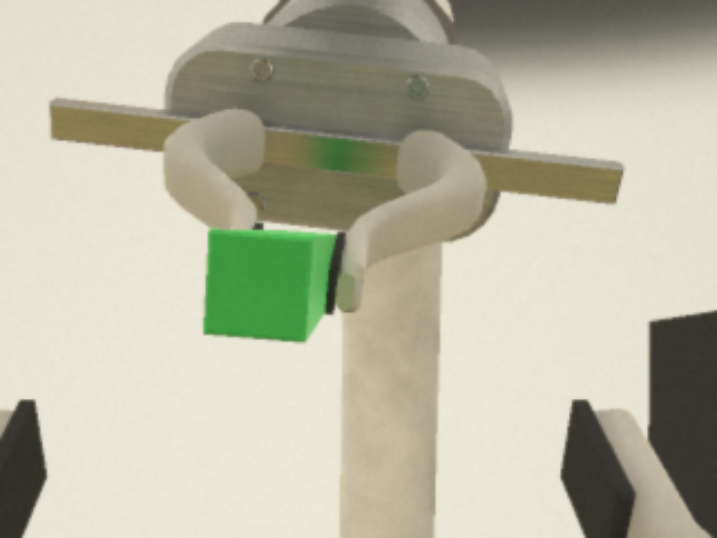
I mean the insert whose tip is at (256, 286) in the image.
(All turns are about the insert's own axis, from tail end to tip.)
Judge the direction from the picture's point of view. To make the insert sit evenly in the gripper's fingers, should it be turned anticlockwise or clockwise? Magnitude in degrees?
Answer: 2° clockwise
